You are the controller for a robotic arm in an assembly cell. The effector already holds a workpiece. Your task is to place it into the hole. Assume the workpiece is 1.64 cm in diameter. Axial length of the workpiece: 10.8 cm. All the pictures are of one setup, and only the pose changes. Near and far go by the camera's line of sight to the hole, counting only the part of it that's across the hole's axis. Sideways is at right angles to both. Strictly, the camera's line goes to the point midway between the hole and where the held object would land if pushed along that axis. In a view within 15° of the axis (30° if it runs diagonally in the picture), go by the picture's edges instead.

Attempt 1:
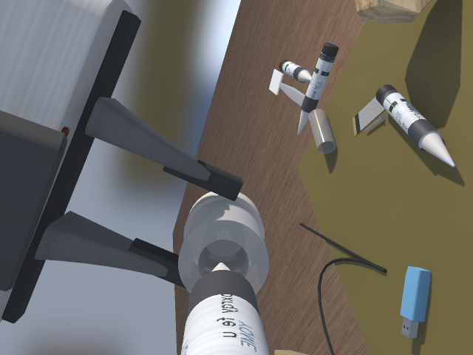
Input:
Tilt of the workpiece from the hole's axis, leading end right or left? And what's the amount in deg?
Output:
1 degree left
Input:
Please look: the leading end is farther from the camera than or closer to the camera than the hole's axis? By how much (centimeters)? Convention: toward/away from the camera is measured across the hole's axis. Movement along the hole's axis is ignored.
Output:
0.36 cm closer
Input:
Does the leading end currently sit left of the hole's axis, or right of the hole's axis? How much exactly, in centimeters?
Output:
0.08 cm left
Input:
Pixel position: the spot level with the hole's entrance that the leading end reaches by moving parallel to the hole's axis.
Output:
(221, 253)

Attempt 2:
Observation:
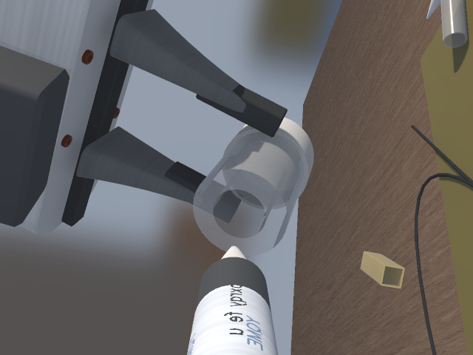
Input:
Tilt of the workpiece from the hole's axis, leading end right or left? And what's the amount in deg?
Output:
8 degrees left
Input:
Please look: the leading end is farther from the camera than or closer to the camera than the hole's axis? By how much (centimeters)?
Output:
0.82 cm farther
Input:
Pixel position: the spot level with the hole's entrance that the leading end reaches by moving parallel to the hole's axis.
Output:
(238, 238)

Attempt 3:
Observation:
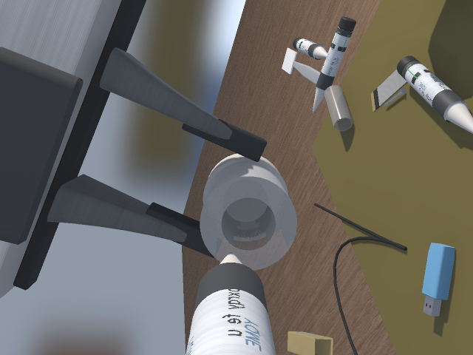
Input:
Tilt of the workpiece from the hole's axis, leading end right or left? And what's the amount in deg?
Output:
0 degrees
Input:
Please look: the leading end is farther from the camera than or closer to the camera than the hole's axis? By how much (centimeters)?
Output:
0.88 cm farther
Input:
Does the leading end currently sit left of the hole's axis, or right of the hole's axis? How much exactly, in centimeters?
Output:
0.59 cm left
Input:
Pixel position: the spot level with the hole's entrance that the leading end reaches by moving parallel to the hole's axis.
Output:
(231, 251)

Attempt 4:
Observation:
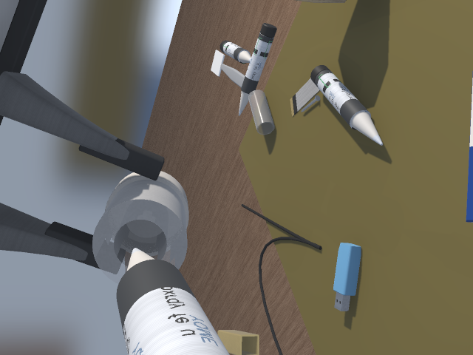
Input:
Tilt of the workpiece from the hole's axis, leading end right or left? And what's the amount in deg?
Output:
11 degrees left
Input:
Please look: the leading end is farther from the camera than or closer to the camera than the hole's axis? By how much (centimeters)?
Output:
0.21 cm closer
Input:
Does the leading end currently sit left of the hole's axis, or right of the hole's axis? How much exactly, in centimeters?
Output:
0.11 cm left
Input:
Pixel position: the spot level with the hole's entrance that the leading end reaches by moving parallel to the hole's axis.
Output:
(138, 238)

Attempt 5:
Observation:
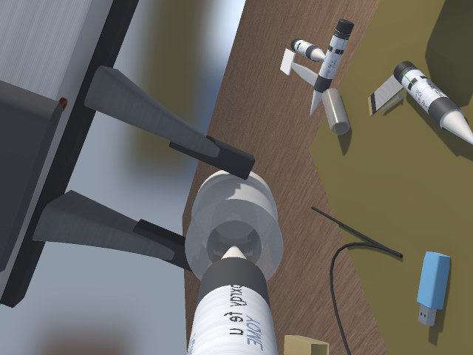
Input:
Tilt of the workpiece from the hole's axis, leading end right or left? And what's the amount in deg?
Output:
0 degrees
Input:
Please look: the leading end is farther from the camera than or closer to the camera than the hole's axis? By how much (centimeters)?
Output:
0.00 cm
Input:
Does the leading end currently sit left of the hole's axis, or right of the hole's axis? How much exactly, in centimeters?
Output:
0.00 cm
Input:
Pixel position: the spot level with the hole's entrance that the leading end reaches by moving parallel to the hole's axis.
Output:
(234, 247)

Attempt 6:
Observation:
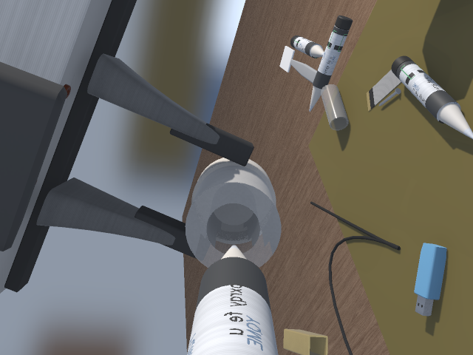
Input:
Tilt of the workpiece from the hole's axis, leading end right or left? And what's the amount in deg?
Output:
0 degrees
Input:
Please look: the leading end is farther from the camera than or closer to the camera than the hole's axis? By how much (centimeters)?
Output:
0.43 cm farther
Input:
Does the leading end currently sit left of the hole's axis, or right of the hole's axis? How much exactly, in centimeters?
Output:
0.04 cm right
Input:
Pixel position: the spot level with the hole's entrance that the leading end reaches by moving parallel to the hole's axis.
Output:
(234, 242)

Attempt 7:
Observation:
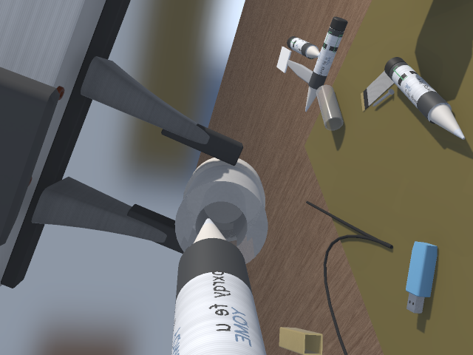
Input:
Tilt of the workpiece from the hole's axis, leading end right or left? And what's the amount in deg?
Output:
6 degrees left
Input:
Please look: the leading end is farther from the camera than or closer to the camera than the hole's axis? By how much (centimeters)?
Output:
0.42 cm closer
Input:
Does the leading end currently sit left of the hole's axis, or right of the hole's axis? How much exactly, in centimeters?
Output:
0.44 cm left
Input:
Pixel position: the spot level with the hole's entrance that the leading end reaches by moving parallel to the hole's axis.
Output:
(210, 212)

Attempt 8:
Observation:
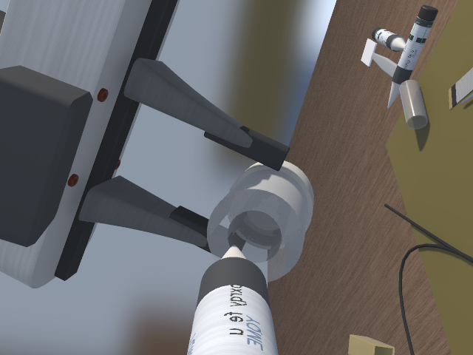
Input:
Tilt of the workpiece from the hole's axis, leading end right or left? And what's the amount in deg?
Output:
10 degrees left
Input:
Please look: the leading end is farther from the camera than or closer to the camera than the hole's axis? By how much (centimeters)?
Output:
0.53 cm farther
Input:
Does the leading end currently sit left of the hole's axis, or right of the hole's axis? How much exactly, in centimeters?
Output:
0.39 cm left
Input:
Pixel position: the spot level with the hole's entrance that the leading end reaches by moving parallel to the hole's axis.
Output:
(235, 244)
